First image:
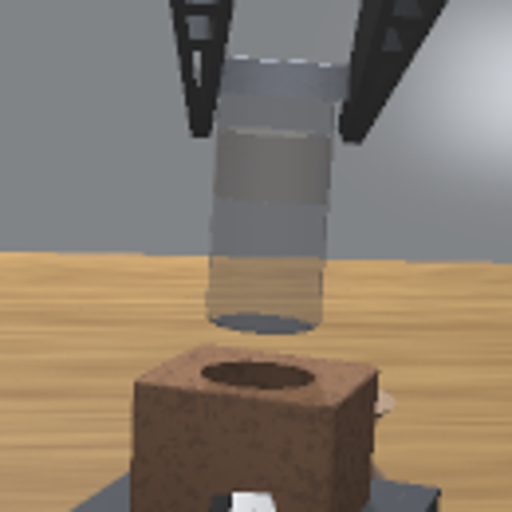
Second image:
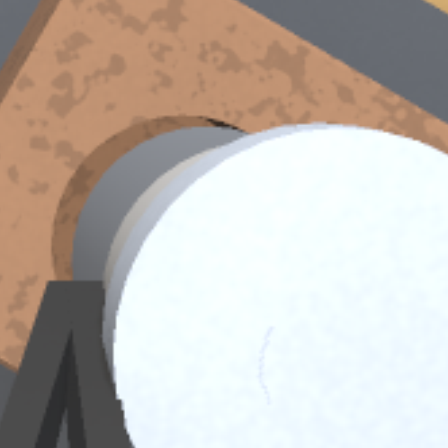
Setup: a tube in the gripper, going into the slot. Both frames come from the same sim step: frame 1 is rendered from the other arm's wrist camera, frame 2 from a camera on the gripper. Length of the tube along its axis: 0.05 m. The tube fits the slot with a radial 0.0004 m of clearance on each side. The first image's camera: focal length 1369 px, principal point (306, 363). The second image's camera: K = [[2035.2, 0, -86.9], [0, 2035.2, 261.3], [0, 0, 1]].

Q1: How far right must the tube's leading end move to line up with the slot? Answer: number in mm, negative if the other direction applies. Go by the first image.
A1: -0.4
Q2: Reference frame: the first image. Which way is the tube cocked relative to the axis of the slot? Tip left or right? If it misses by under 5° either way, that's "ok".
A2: ok
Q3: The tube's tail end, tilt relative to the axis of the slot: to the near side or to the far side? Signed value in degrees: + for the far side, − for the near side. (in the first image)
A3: 0
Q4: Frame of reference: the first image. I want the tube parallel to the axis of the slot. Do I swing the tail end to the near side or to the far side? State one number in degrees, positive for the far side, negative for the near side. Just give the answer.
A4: 0
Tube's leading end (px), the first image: (263, 323)
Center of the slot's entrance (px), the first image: (258, 374)
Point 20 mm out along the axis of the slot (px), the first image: (263, 274)
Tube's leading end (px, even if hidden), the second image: (202, 258)
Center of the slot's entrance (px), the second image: (180, 245)
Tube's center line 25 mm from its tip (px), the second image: (257, 296)
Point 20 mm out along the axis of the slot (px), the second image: (216, 271)
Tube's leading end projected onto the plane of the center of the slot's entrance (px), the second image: (185, 245)
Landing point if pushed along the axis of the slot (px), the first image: (260, 374)
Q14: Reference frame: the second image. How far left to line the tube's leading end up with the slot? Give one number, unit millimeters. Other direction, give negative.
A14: 0.4
